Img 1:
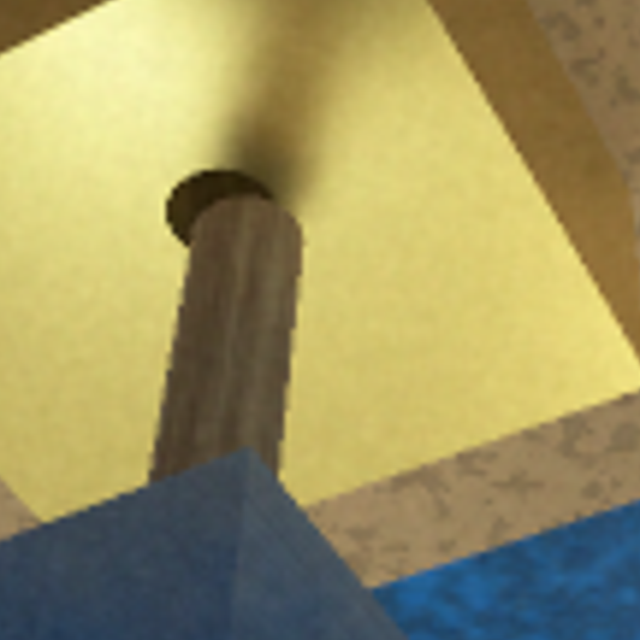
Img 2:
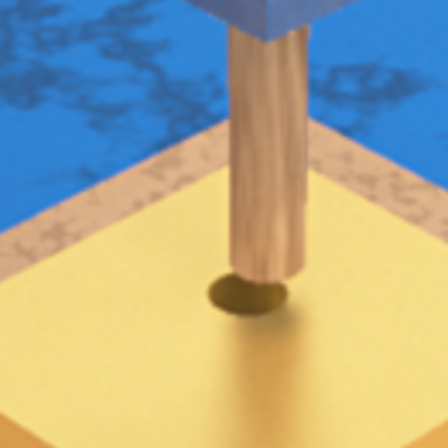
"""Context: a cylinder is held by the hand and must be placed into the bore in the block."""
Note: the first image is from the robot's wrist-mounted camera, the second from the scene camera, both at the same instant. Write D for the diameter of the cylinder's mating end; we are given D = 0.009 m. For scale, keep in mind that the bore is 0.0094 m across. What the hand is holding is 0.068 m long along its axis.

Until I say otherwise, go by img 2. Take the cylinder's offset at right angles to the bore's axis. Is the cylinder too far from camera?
Yes
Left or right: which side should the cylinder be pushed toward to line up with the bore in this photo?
left
